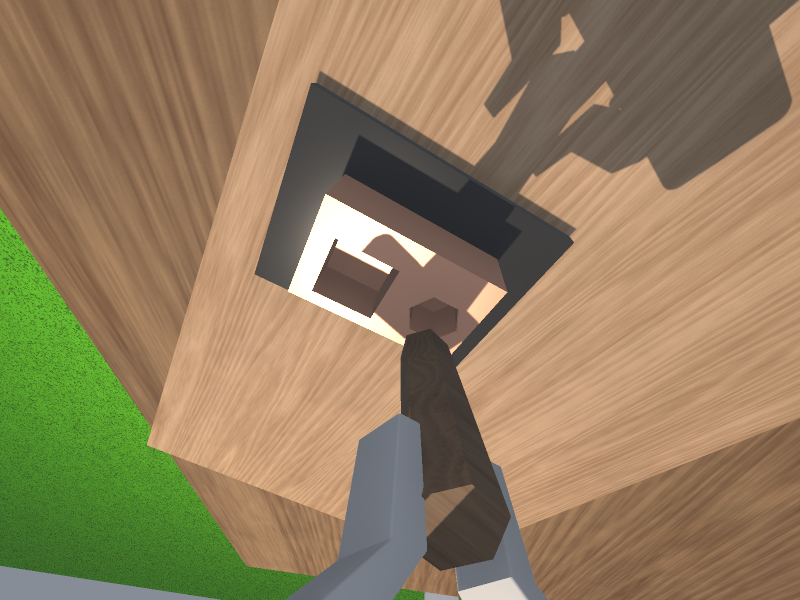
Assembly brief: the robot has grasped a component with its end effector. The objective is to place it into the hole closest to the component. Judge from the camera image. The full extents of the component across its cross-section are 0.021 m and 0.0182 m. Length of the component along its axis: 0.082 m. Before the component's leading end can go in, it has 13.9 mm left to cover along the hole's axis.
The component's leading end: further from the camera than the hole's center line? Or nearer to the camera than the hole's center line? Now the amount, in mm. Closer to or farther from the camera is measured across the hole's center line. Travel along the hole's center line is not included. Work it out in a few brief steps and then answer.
Tip at (424, 350), hole at (433, 320)
Gap along the axis ≈ 13.9 mm
Pushed straight in, it lands at (425, 330)
Its miss has a component of 10.3 px further from the camera
Scale that way ≈ 1.69 px/mm
Offset = 10.3 / 1.69 = 6.1 mm
Answer: Further, 6.1 mm

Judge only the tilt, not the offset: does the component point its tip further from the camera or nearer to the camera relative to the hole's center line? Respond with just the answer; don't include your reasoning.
Further

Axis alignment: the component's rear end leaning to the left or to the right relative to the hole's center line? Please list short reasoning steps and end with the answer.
Tip at (424, 350)
50 mm back along its center line: (436, 422)
If it were straight, that would be at (416, 464)
The difference has a component of 17.4 px to the right
At about 3.43 px/mm, that's 17.4 / 3.43 = 5.1 mm
Its rear end leans asin(5.1 / 50) = 6° that way, so its tip points to the left
Answer: Right

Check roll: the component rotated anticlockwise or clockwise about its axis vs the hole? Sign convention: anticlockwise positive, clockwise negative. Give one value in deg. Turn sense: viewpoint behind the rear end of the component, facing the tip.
-15
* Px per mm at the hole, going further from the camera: 1.7
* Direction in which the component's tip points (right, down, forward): [0.00, -0.25, 0.97]
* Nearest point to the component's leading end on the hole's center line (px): (432, 340)
